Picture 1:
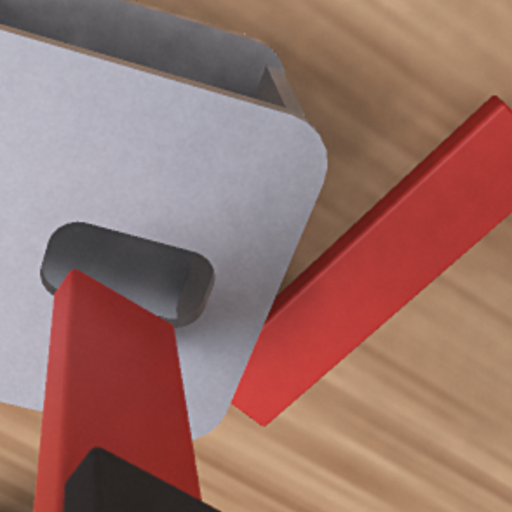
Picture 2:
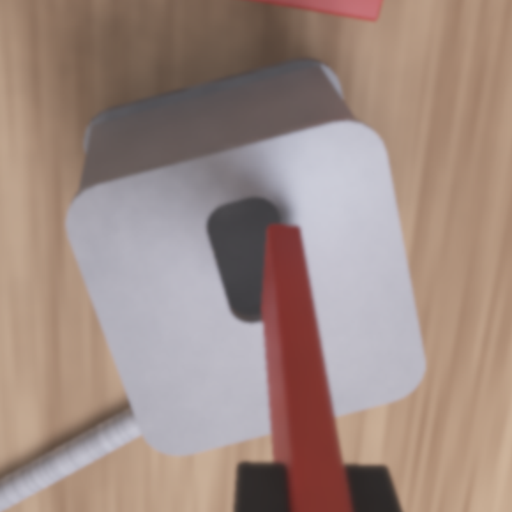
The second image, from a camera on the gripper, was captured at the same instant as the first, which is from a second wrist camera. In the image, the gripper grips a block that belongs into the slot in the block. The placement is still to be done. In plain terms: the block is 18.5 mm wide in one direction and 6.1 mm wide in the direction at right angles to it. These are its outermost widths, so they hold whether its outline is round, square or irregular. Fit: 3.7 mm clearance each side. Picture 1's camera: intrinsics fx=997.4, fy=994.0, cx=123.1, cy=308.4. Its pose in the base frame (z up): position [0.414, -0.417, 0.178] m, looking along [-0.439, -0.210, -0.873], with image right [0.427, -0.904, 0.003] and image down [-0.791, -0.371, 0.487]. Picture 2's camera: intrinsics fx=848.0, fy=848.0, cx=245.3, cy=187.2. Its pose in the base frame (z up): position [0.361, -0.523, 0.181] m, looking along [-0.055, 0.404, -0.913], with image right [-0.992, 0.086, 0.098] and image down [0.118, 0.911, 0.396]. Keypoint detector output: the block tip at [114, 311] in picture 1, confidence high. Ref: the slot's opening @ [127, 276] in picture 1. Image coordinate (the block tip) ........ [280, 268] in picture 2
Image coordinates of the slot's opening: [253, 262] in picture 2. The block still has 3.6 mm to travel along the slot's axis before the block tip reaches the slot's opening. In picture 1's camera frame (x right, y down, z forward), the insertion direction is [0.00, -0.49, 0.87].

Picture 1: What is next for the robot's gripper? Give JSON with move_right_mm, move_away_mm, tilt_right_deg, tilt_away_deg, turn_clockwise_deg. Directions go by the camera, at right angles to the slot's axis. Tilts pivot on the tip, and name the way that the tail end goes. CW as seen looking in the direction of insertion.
{"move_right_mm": 2.0, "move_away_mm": -4.1, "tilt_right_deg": -1, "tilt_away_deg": 4, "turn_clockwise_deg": -17}
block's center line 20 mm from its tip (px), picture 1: [117, 375]
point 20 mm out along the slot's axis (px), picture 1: [128, 344]
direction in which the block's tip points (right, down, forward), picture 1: [-0.02, -0.42, 0.91]
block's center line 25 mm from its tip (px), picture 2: [290, 349]
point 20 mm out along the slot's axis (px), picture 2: [266, 320]
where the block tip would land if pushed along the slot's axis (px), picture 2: [278, 259]
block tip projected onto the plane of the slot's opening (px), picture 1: [114, 300]
